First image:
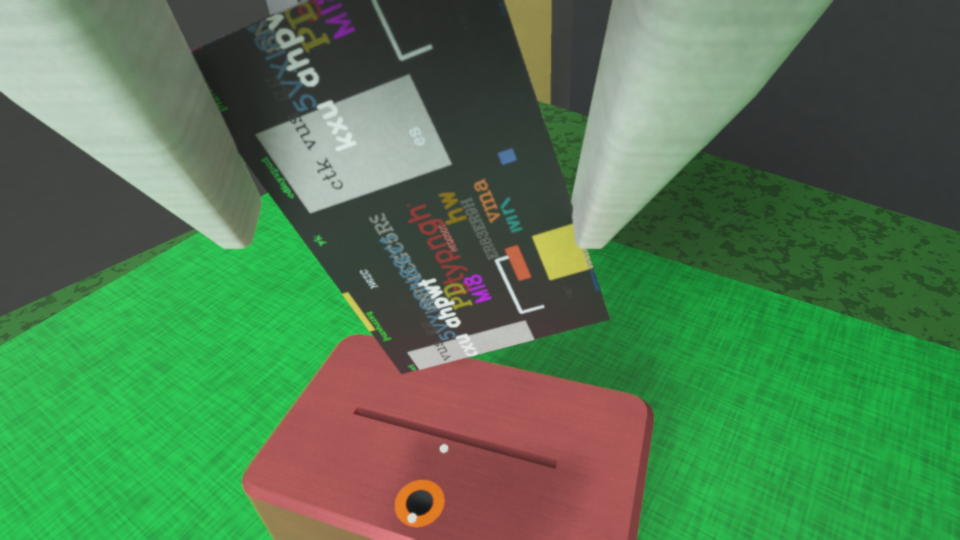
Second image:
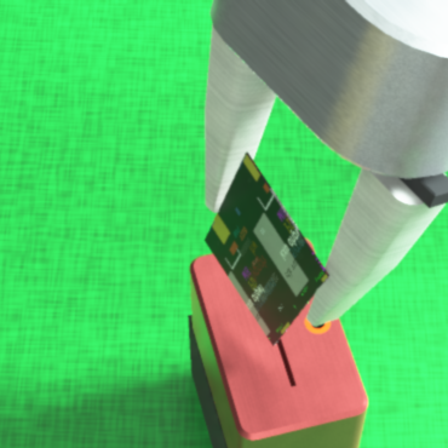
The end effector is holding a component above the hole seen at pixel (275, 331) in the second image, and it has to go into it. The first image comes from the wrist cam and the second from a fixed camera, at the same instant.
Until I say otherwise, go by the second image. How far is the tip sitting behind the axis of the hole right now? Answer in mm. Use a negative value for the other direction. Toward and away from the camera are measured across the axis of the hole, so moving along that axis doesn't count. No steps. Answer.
5.7
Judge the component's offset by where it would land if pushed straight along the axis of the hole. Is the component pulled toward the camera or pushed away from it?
pushed
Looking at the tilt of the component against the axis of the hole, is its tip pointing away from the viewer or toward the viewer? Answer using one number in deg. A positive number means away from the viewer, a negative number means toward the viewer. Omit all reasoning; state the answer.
12.9
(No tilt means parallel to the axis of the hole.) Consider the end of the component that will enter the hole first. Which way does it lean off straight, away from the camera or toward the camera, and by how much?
Away from the camera, 12.9°
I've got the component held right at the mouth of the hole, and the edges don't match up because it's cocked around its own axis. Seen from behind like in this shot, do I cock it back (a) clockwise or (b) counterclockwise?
a
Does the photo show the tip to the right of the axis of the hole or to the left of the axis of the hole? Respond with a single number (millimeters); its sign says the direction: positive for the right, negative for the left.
-16.4
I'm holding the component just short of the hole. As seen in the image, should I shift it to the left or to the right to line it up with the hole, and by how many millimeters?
To the right, 16.4 mm
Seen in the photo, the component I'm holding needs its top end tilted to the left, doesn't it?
Yes
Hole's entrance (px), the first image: [450, 435]
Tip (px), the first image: [501, 347]
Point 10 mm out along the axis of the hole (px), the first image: [446, 411]
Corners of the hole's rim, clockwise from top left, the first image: [357, 406], [557, 460], [555, 468], [352, 413]
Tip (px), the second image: [239, 292]
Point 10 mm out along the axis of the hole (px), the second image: [276, 319]
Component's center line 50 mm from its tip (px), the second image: [265, 250]
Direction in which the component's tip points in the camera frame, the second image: [-0.24, 0.29, 0.93]
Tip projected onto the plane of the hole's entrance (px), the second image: [238, 319]
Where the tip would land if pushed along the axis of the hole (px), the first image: [504, 402]
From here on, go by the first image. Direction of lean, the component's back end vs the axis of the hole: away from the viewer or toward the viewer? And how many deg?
Toward, 0.3 deg
